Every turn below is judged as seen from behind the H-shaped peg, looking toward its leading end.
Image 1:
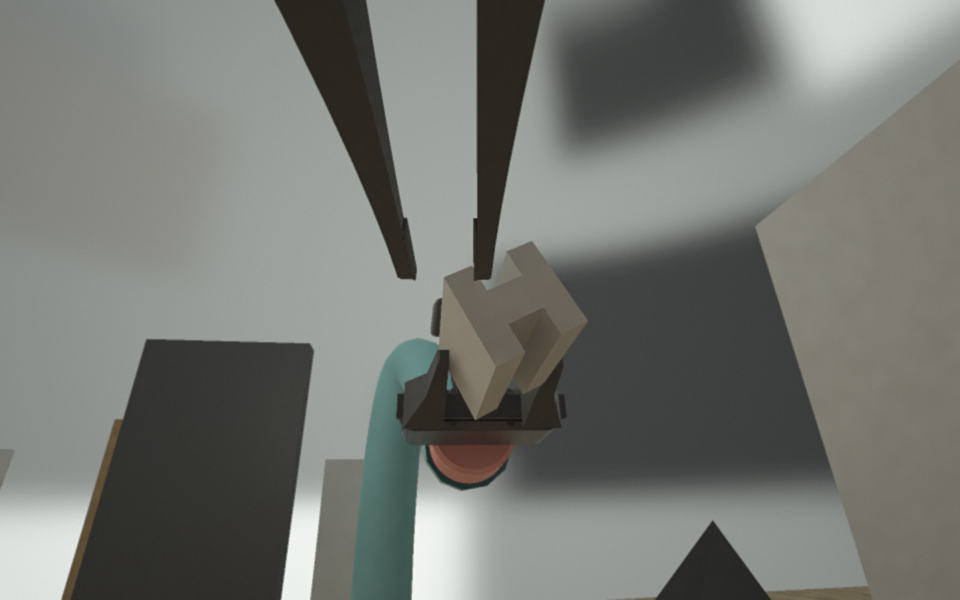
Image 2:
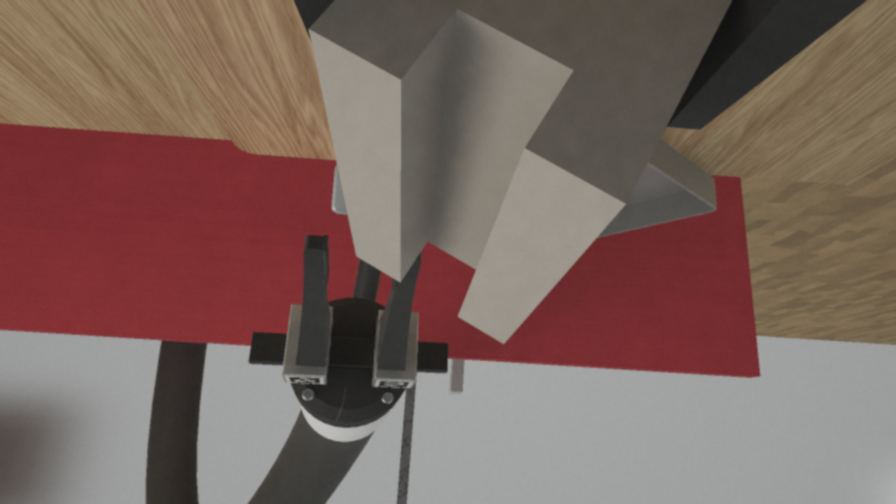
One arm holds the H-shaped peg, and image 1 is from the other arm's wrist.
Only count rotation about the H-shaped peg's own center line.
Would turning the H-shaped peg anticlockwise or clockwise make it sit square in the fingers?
anticlockwise
